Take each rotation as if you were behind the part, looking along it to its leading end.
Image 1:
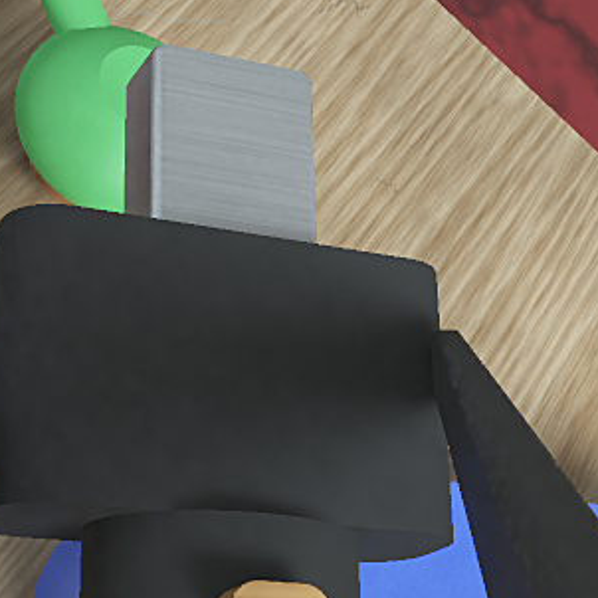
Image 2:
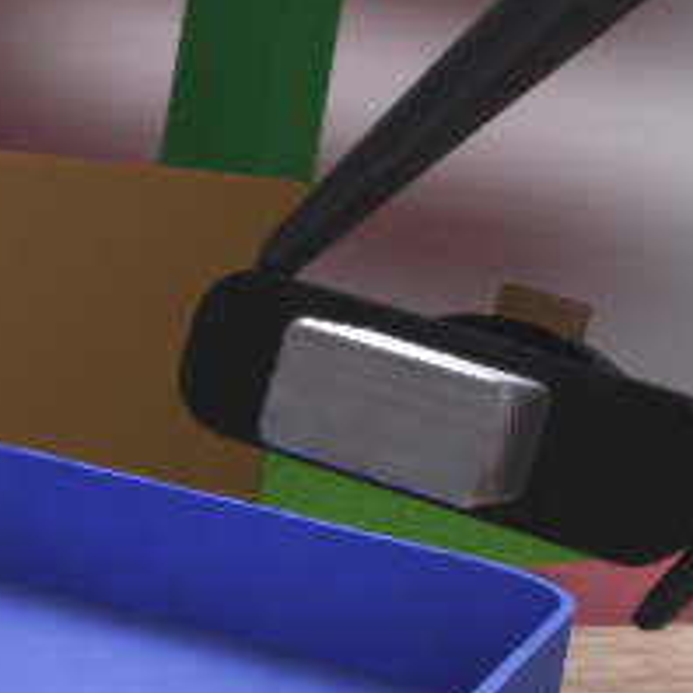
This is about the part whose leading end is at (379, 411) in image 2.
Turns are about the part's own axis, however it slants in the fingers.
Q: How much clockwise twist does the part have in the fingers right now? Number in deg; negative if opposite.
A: 23.5
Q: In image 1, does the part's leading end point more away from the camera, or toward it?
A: away
